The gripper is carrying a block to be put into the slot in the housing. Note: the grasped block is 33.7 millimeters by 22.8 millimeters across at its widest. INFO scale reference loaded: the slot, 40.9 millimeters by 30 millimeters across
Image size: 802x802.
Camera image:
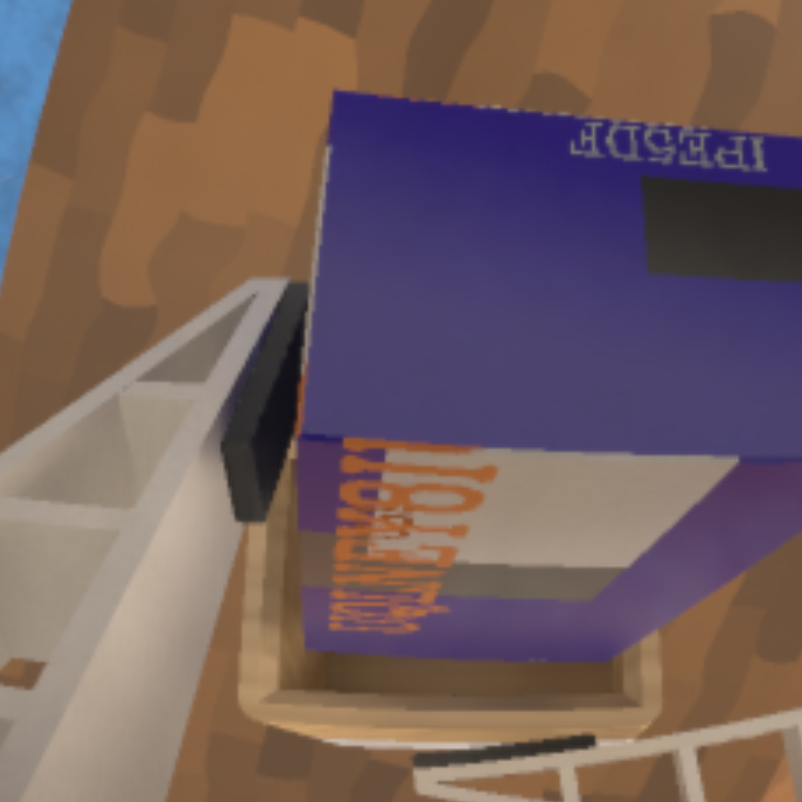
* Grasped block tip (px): [458, 564]
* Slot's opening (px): [447, 573]
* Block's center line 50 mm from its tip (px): [533, 418]
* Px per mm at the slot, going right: 8.4
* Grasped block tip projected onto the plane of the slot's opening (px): [462, 574]

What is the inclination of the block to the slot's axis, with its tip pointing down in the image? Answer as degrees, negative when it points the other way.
2

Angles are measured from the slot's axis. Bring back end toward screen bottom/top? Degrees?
Toward screen bottom, 2°

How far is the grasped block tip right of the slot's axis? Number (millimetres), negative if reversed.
1.8

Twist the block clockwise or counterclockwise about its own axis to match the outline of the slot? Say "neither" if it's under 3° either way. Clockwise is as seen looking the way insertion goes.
neither

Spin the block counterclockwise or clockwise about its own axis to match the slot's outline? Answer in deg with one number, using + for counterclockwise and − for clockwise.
0
